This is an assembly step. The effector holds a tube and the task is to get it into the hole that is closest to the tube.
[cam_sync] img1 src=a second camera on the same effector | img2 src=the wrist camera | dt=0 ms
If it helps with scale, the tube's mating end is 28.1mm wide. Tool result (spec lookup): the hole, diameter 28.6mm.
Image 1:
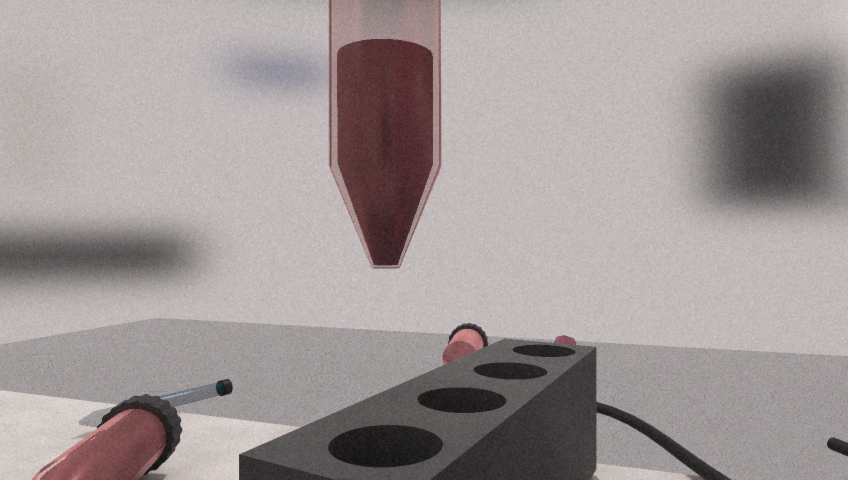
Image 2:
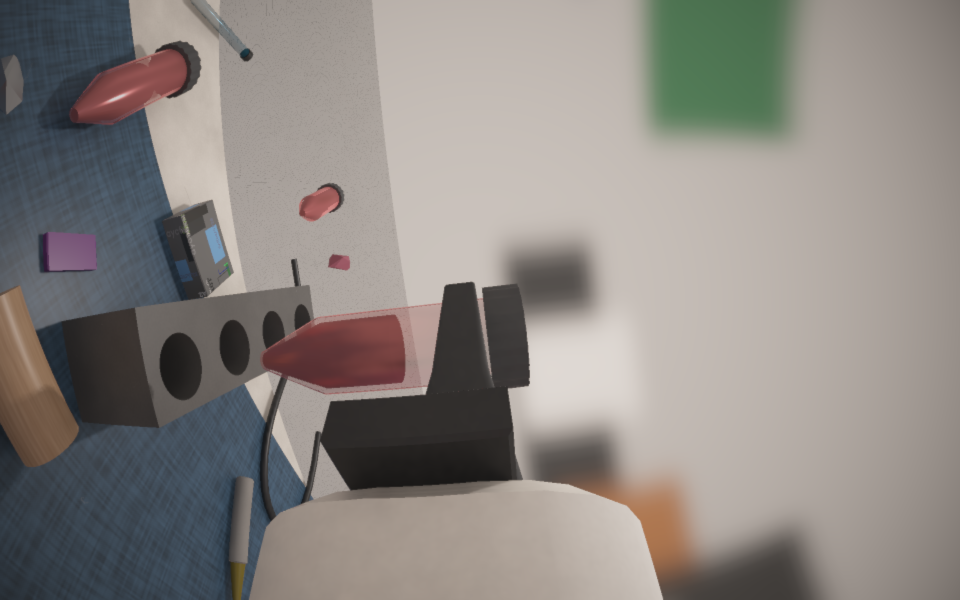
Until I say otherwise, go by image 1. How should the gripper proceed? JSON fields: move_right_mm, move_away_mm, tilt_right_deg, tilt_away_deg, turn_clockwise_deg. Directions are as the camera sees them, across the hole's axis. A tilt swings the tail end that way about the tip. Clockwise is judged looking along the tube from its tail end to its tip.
{"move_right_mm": 0.0, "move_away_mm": 0.0, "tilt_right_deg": 0, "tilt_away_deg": 0, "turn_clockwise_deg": 0}
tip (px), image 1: (385, 268)
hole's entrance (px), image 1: (385, 444)
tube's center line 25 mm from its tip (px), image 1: (385, 168)
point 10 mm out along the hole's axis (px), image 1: (385, 404)
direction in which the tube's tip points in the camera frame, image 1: [0.00, 1.00, 0.00]
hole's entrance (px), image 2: (181, 366)
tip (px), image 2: (264, 360)
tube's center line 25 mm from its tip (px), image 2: (323, 355)
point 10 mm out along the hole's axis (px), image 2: (198, 365)
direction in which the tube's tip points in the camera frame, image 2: [-0.99, 0.11, 0.01]
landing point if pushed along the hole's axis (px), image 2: (181, 366)
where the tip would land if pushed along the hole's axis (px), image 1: (385, 443)
